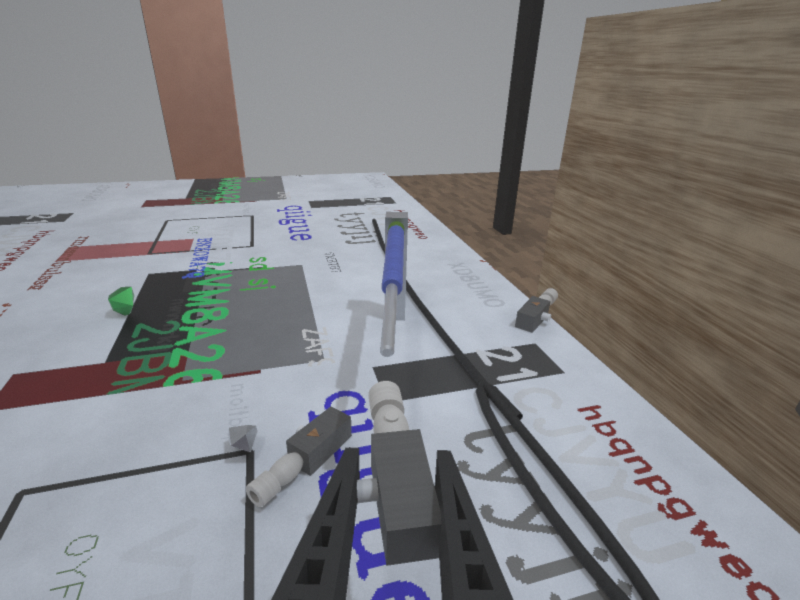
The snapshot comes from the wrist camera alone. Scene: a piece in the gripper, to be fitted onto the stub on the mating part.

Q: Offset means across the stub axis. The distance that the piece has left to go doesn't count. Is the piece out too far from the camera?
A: Yes
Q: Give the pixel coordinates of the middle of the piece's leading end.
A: (384,393)
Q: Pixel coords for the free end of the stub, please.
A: (387,352)
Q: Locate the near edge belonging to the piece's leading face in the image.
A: (385,380)
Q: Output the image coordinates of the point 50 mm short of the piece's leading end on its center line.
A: (410,526)
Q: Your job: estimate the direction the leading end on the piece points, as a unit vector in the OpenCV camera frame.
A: [-0.16, -0.47, 0.87]
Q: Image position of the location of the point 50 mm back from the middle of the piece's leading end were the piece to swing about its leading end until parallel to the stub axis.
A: (373,527)
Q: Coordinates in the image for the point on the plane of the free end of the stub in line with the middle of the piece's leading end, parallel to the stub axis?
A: (386,356)
